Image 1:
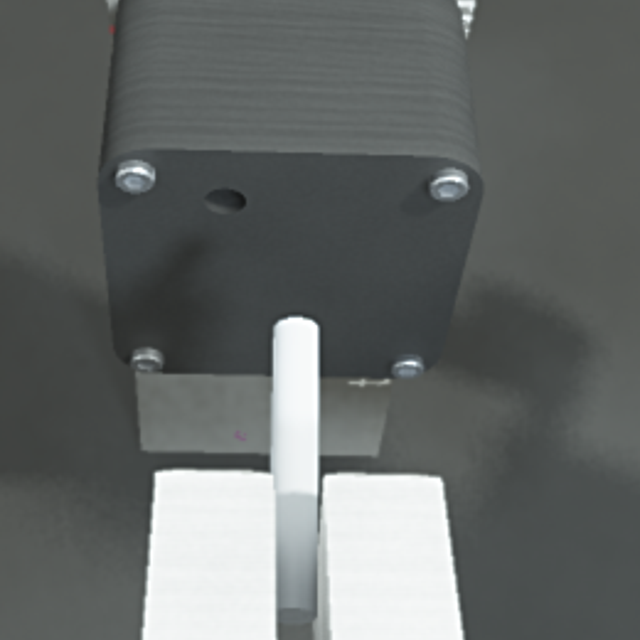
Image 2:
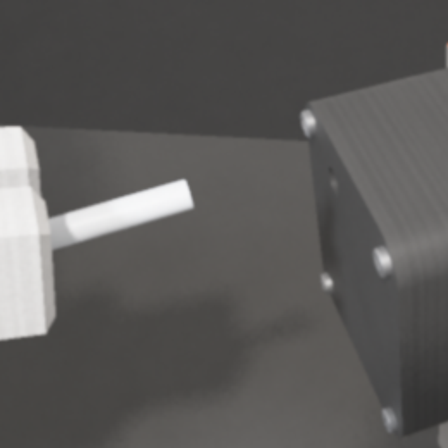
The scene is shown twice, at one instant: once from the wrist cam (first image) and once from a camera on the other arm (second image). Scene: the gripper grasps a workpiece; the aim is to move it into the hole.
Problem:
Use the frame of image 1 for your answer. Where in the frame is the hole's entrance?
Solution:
[225, 201]
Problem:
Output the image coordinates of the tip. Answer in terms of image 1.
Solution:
[295, 329]
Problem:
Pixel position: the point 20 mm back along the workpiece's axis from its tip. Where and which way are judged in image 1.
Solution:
[293, 487]
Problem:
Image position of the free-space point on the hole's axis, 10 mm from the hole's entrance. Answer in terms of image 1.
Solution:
[223, 259]
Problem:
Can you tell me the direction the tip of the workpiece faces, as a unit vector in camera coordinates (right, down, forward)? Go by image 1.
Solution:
[0.02, -0.78, 0.62]
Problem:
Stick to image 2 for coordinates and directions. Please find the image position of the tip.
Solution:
[188, 194]
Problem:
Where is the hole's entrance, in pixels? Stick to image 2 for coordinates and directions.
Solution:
[333, 181]
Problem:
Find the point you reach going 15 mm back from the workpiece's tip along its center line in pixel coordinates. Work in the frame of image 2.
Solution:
[106, 218]
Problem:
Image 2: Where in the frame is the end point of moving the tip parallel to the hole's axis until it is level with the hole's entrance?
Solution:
[343, 153]
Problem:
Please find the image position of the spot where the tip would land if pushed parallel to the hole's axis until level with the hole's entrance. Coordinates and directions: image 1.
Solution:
[294, 139]
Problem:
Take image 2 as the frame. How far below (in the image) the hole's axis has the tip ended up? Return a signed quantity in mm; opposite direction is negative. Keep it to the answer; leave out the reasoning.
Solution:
-4.9
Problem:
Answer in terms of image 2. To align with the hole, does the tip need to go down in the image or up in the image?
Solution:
down
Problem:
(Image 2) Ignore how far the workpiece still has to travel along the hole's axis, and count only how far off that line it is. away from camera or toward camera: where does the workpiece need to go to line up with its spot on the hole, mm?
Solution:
away from camera, 16.5 mm
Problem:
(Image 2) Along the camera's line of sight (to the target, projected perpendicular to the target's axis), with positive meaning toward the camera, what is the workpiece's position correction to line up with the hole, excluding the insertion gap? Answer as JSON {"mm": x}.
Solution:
{"mm": -16.5}
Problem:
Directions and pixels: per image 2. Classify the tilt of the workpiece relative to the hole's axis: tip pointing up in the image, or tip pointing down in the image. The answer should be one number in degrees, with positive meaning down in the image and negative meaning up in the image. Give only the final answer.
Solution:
-1.4
